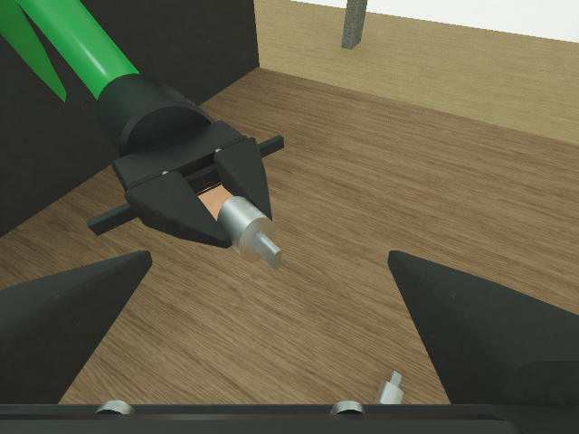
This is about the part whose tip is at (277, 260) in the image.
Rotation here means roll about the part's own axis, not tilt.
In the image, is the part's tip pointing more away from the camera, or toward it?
toward
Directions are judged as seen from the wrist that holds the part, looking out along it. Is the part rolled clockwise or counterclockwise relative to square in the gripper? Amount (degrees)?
counterclockwise, 16°
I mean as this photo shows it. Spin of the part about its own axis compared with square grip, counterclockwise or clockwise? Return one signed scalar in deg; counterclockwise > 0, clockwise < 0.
-16
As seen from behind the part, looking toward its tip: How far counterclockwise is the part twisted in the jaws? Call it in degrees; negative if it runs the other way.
+16
